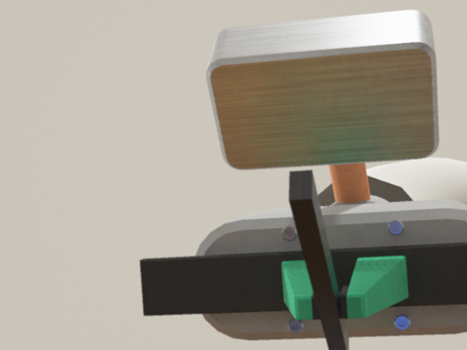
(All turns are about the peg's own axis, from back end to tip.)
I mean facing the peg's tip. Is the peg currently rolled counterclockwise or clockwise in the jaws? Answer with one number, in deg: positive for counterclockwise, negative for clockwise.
0
